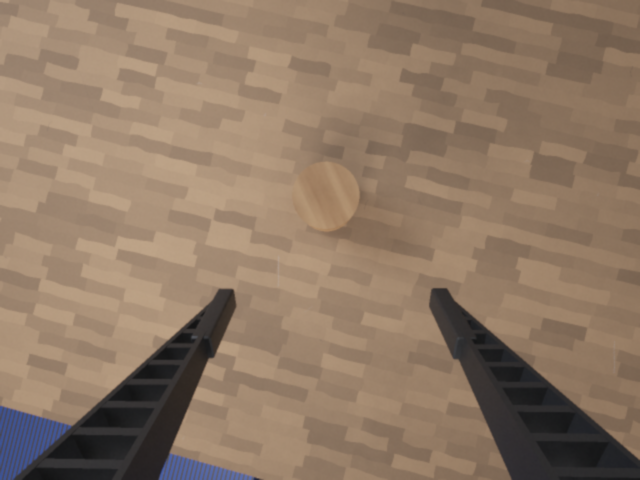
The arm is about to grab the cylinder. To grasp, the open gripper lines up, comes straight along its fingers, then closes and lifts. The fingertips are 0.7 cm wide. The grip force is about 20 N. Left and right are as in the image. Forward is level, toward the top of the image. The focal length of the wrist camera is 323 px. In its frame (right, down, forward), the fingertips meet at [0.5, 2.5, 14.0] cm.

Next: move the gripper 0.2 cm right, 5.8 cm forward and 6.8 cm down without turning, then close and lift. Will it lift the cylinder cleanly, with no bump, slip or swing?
Yes.

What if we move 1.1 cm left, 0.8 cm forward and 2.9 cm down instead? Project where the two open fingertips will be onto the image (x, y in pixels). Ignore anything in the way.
[230, 272] and [390, 272]

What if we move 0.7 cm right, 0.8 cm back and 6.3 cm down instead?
[276, 292] and [410, 292]

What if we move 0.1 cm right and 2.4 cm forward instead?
[238, 243] and [432, 242]
